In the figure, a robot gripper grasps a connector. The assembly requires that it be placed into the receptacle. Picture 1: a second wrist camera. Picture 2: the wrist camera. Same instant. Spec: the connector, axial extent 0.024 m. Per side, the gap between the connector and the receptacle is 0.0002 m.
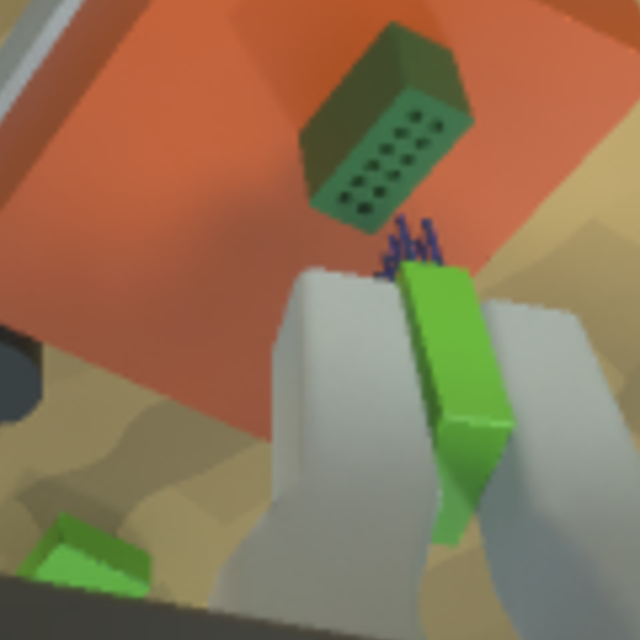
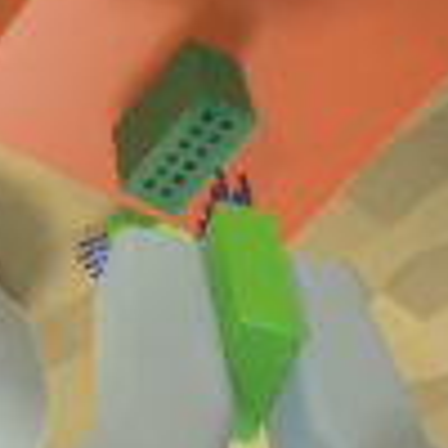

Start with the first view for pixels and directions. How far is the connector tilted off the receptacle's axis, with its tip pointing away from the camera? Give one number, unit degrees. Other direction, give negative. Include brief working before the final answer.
Tip at (395, 267)
20 mm back along its center line: (440, 442)
If it were straight, that would be at (431, 435)
The difference has a component of 7.9 px away from the camera
At about 8.17 px/mm, that's 7.9 / 8.17 = 1.0 mm
Its tail end leans asin(1.0 / 20) = 3° that way, so its tip points toward the camera
So: -3
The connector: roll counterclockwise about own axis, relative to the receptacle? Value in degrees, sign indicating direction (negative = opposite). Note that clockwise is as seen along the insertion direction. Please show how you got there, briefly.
Across its tip, its midline runs from (377, 264) to (412, 269)
Matched to the receptacle, that would run from (379, 260) to (410, 273)
So it's rolled about 19° counterclockwise
So: 19
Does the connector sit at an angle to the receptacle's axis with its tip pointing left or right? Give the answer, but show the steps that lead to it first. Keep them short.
Tip at (395, 267)
20 mm back along its center line: (440, 442)
If it were straight, that would be at (431, 435)
The difference has a component of 8.1 px right
At about 11.88 px/mm, that's 8.1 / 11.88 = 0.7 mm
Its tail end leans asin(0.7 / 20) = 2° that way, so its tip points left
So: Left
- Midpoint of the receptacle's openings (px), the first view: (389, 163)
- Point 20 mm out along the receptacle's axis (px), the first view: (422, 308)
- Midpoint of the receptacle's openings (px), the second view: (187, 156)
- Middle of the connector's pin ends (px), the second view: (215, 216)
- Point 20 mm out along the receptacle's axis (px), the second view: (214, 279)
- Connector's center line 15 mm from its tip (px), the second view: (233, 314)
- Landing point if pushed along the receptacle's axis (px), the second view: (198, 143)
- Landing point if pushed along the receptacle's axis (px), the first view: (376, 179)
